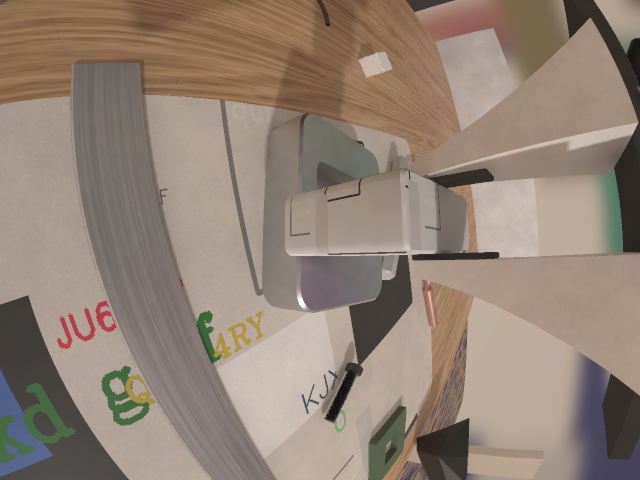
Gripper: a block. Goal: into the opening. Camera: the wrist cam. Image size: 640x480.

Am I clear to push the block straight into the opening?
Not yet. Tilt the block's tail end 9.8 deg further from the camera, pivoting on its leading end. Roll it 2.2 deg clockwise, as seen from its tail end. Move the block 11.6 mm toward the top of the picture and 23.7 mm further from the camera. Then guide it straight in.

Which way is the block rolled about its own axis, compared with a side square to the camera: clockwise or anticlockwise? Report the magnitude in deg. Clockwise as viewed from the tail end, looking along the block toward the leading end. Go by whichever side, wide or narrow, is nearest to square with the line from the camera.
clockwise, 7.8 deg
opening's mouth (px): [348, 196]
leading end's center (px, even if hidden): [333, 230]
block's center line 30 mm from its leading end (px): [413, 221]
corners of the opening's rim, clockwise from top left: [317, 159], [371, 186], [372, 225], [316, 210]
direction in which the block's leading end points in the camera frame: [-0.67, 0.05, 0.74]
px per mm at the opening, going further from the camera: 1.2
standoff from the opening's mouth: 6.6 mm
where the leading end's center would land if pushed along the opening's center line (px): [317, 231]
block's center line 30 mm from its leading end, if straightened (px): [420, 221]
